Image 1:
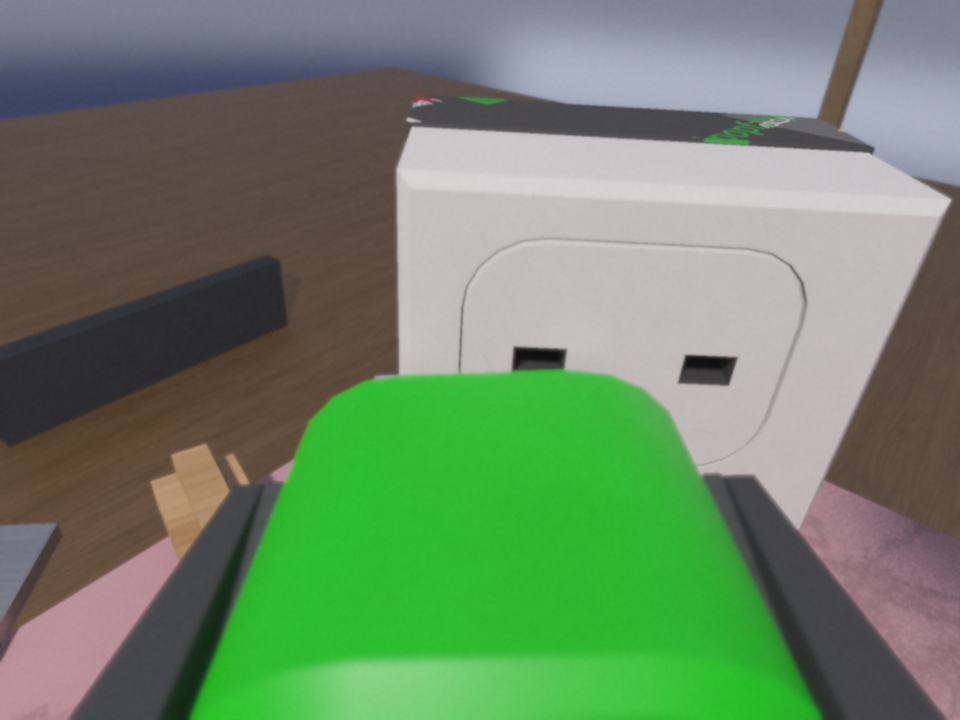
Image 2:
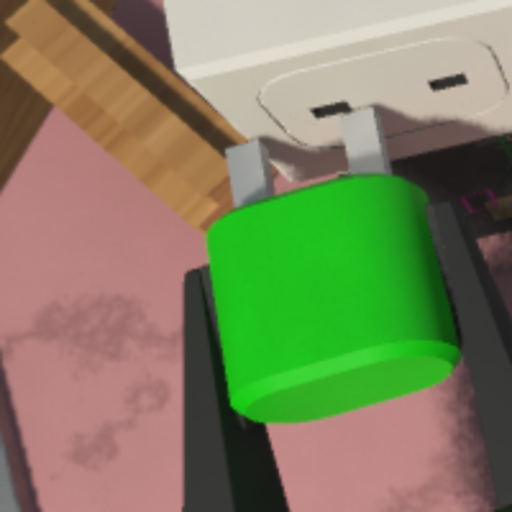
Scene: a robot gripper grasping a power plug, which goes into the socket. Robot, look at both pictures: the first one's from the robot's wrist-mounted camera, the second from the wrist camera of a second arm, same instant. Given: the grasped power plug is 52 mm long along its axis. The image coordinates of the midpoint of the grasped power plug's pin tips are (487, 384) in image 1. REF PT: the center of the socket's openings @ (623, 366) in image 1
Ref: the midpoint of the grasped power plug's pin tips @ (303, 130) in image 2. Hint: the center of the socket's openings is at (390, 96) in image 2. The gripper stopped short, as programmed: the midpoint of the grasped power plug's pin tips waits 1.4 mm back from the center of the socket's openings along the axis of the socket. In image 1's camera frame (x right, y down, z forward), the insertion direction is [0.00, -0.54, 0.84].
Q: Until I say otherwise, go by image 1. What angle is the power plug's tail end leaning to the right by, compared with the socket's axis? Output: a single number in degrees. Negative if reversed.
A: 2
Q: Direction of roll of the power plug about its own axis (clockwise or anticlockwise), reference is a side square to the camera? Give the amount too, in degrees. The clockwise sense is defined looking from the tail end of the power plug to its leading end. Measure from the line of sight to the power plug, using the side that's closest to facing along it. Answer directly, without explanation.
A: 1 degree clockwise
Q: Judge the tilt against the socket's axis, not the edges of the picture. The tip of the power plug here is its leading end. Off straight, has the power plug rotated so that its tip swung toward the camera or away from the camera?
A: Away from the camera
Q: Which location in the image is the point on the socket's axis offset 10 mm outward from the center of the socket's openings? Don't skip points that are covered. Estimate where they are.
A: (639, 413)
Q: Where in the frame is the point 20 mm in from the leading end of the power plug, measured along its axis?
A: (490, 482)
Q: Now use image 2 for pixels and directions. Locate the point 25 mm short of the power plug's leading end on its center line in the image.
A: (325, 250)
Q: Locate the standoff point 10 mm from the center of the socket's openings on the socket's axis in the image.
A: (400, 144)
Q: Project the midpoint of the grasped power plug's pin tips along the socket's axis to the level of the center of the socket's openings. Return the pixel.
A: (301, 124)
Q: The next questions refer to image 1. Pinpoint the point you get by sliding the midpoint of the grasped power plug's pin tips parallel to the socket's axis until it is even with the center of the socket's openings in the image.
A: (486, 378)
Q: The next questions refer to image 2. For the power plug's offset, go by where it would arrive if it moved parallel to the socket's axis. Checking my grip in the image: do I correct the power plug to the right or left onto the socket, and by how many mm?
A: Right, 17 mm
